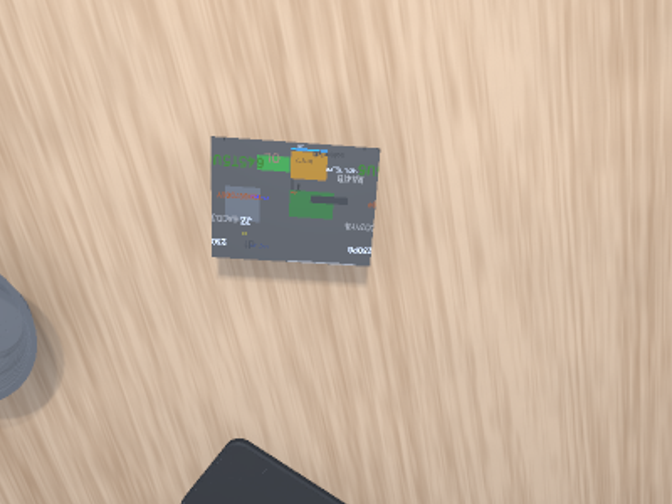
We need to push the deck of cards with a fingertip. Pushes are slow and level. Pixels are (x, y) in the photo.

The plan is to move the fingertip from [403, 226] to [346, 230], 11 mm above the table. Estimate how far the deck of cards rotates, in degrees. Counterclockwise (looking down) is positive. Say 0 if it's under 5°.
-6
